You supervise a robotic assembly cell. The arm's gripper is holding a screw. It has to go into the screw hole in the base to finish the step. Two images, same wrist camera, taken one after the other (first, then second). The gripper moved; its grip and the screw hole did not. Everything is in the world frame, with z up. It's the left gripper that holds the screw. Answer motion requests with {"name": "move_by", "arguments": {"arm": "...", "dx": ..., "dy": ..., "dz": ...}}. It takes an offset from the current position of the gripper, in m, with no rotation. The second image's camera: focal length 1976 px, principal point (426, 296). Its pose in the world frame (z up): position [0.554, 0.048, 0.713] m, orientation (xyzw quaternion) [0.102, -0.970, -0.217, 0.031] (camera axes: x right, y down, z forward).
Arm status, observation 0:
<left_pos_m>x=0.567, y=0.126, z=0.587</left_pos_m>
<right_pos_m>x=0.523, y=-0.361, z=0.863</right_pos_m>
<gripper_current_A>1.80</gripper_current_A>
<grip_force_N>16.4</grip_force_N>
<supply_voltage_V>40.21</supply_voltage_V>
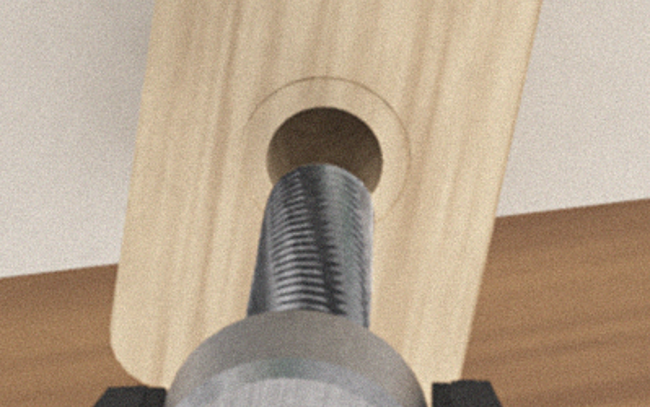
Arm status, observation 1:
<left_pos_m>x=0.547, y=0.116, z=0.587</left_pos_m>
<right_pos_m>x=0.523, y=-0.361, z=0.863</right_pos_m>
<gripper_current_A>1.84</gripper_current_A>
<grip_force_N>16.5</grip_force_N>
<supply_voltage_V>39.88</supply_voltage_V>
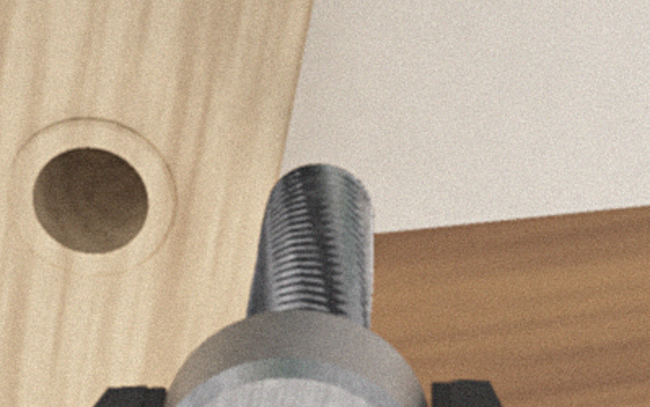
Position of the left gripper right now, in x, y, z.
x=0.547, y=0.116, z=0.587
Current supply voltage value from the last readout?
39.88 V
